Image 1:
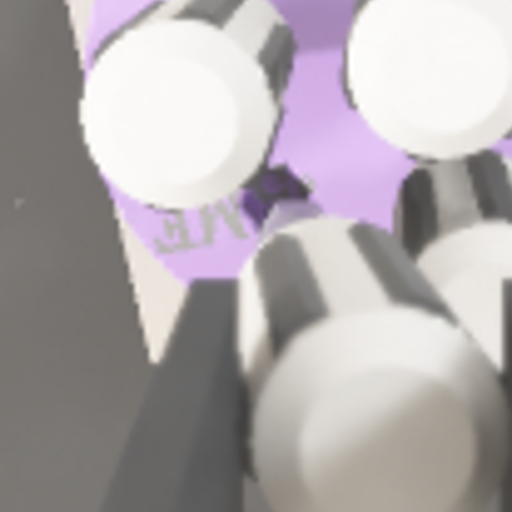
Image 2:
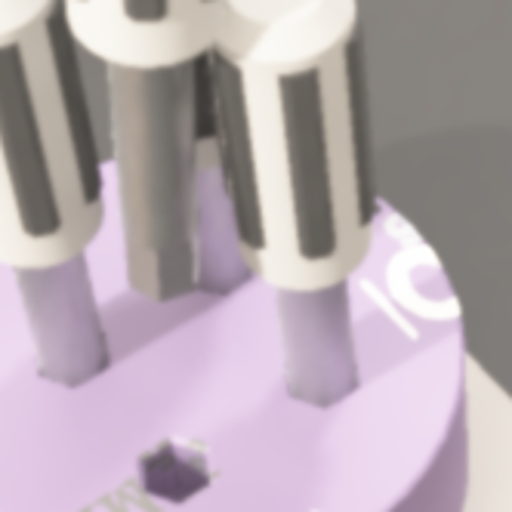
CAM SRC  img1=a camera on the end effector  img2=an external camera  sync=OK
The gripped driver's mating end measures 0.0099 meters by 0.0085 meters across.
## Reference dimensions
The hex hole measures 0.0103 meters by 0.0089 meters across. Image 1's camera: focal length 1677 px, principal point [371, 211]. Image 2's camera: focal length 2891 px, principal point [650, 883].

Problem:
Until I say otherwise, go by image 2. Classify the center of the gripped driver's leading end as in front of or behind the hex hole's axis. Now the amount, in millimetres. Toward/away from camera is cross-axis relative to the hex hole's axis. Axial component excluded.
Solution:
5 mm behind
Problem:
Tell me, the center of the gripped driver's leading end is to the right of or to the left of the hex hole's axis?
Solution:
Right
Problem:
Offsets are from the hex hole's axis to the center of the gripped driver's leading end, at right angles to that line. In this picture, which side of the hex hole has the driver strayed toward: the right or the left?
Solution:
It has strayed toward the right.
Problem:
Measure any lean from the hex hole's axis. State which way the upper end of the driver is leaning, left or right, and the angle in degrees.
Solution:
Right, 5 degrees
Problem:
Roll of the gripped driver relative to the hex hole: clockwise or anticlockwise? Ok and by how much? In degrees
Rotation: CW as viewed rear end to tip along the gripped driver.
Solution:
11° clockwise
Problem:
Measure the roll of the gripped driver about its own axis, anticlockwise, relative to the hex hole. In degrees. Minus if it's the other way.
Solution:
-11
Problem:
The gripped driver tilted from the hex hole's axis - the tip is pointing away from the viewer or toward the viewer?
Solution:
Toward
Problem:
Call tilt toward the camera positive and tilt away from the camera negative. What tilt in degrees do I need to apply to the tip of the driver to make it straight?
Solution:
-6°
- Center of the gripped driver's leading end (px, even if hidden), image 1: [296, 237]
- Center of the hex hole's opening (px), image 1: [276, 200]
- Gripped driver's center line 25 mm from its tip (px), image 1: [313, 275]
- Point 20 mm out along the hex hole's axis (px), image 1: [267, 233]
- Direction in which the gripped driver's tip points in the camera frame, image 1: [-0.11, -0.14, 0.98]
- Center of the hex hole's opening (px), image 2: [175, 470]
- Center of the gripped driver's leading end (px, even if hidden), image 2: [163, 278]
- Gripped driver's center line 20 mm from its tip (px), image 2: [156, 161]
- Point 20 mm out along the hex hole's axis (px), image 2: [157, 384]
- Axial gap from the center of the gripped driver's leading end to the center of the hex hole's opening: 36 mm
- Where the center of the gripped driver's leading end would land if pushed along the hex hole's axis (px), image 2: [194, 438]
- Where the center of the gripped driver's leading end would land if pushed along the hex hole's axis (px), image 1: [308, 176]
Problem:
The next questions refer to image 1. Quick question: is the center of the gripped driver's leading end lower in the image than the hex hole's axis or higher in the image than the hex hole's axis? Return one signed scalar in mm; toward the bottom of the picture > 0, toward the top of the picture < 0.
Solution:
-3
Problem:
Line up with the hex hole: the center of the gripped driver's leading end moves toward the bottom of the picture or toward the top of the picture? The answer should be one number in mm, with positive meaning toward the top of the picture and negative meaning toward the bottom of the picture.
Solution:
-3
